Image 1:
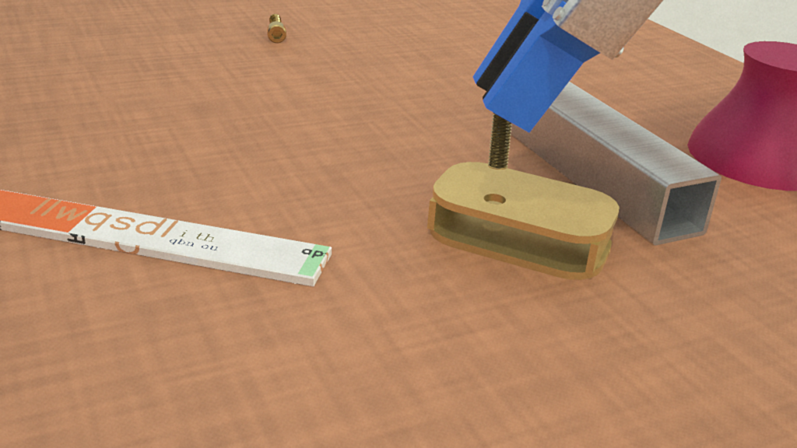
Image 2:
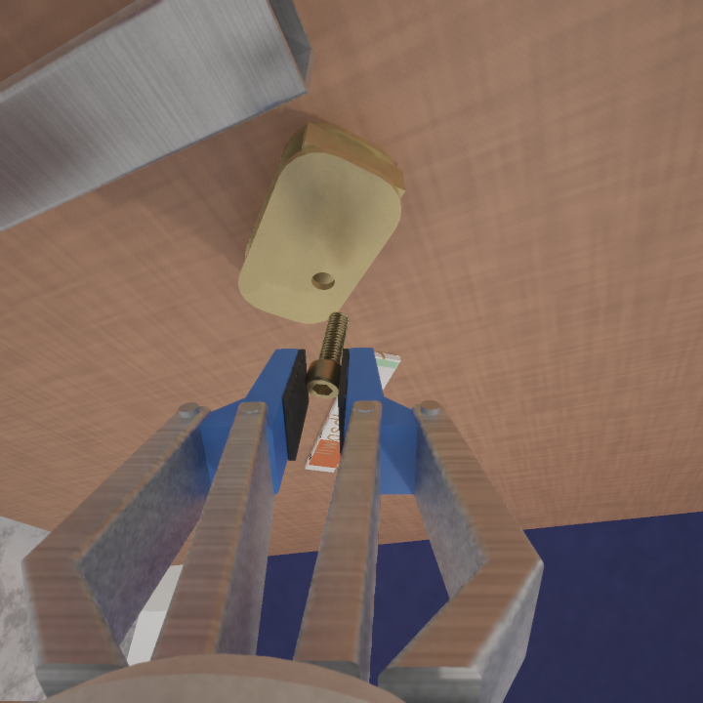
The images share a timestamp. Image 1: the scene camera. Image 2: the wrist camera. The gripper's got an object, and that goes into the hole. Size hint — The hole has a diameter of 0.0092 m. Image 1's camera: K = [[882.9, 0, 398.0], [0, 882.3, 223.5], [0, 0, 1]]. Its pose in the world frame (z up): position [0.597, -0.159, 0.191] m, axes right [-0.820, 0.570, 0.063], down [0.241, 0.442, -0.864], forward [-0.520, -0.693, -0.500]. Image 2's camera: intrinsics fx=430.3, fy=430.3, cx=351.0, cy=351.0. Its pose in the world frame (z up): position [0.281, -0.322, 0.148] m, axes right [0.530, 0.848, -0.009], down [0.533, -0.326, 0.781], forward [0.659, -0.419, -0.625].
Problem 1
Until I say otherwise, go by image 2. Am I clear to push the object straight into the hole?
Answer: Not yet. Tilt the object's back end 8.4 deg right, pivoting on its tip. Move the object 7 mm left and 1 mm toward the camera. Then push it straight in.
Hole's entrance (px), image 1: (494, 199)
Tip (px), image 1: (497, 166)
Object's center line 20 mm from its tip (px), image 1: (502, 117)
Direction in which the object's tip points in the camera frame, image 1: [-0.05, 0.93, 0.37]
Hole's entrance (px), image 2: (323, 281)
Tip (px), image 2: (339, 318)
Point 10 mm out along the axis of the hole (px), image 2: (321, 299)
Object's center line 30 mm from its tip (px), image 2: (323, 384)
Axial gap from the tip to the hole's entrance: 18 mm
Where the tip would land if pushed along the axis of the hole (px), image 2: (340, 285)
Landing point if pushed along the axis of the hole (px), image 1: (492, 206)
